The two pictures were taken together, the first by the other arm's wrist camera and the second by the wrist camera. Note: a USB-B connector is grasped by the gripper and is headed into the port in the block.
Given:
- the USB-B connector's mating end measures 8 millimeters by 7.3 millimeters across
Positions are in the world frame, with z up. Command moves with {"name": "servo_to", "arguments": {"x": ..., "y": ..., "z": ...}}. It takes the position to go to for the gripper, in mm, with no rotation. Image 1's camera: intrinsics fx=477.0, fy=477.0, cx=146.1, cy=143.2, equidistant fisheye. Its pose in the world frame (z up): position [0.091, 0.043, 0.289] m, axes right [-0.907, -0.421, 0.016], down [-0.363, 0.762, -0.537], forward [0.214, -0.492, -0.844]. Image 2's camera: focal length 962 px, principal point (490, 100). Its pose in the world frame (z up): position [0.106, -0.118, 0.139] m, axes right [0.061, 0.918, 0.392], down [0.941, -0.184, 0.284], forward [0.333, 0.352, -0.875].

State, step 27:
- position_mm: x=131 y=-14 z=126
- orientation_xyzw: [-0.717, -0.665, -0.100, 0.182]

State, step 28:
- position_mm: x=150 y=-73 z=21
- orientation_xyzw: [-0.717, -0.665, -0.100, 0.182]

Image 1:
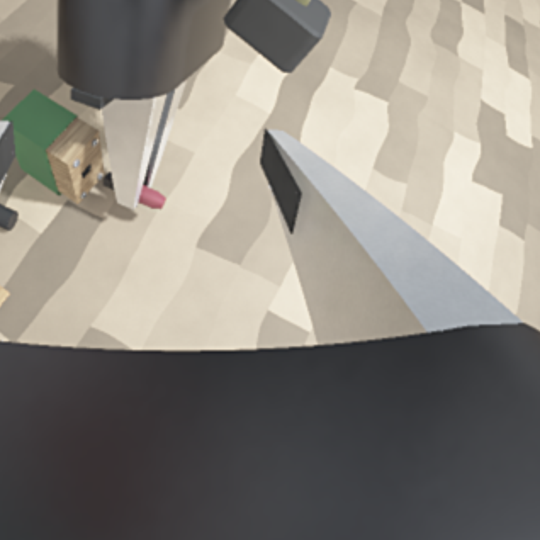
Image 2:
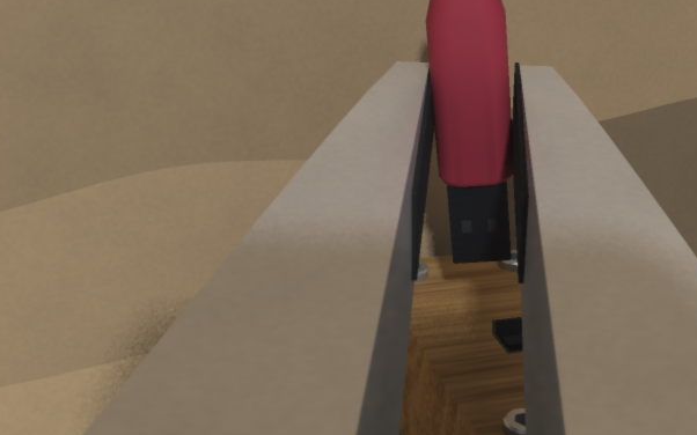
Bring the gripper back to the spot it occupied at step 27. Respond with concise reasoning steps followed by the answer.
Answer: Now at x=150 y=-73 z=21
Move by x=-19 y=59 z=105
x: 150 - 19 = 131
y: -73 + 59 = -14
z: 21 + 105 = 126
So: {"name": "servo_to", "arguments": {"x": 131, "y": -14, "z": 126}}
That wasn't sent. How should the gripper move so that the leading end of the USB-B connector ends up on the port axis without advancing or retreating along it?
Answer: {"name": "servo_to", "arguments": {"x": 151, "y": -68, "z": 27}}
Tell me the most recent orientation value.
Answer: [-0.717, -0.665, -0.100, 0.182]
